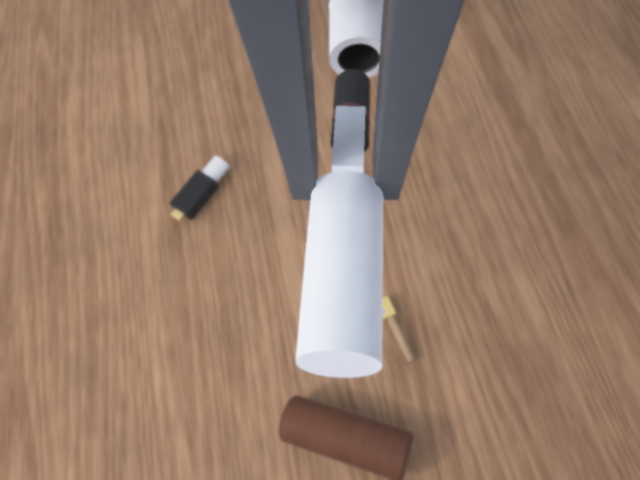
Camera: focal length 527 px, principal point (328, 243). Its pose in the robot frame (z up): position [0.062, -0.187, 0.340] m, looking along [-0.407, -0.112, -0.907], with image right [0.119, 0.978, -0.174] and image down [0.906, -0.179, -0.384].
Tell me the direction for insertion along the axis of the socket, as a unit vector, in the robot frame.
[-0.99, 0.12, -0.01]
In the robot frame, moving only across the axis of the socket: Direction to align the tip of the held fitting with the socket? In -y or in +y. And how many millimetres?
+y, 1 mm
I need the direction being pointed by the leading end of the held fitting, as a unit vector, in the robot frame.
[-0.98, 0.15, -0.14]
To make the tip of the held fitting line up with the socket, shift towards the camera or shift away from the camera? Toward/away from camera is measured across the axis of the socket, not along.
away
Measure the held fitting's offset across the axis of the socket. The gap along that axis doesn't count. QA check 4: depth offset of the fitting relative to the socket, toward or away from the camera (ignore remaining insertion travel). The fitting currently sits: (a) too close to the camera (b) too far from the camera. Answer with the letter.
a
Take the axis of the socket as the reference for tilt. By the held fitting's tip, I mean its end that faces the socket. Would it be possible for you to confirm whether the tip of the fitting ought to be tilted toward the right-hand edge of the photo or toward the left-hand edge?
It ought to be tilted toward the left-hand edge.
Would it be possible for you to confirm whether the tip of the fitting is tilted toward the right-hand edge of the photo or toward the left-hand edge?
It is tilted toward the right-hand edge.
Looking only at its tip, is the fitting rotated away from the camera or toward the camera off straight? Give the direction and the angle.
Away from the camera, 7°
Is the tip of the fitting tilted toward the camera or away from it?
away
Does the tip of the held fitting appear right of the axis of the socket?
no
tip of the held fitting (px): (352, 82)
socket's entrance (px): (358, 59)
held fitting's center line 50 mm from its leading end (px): (345, 226)
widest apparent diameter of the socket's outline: 38 px
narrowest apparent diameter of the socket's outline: 27 px
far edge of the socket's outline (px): (358, 72)
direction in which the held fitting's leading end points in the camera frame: [0.06, -0.86, 0.51]
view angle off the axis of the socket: 47°
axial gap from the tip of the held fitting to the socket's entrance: 14 mm
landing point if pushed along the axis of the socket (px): (351, 46)
